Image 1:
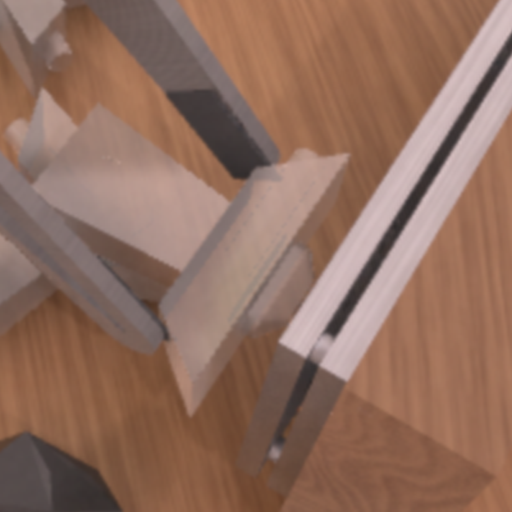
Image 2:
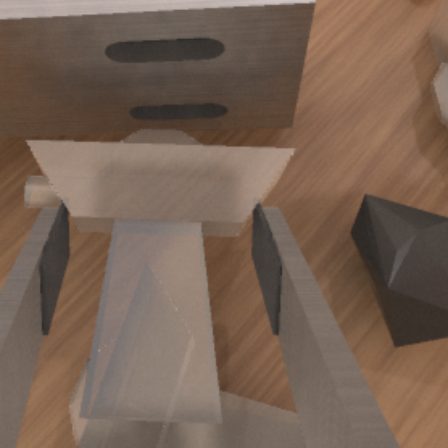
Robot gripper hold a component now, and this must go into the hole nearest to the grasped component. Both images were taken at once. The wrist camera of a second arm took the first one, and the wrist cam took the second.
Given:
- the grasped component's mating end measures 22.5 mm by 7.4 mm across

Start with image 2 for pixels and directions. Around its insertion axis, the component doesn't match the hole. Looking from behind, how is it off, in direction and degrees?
Clockwise by 6.6°
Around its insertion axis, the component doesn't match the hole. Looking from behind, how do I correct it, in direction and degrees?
Counter-clockwise by 6.6°
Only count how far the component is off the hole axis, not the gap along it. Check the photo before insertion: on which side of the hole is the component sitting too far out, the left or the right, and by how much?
The left, 3.9 mm
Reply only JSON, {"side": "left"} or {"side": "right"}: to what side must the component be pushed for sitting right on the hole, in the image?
{"side": "right"}
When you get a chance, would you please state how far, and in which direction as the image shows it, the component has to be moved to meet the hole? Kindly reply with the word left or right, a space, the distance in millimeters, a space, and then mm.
right 3.9 mm
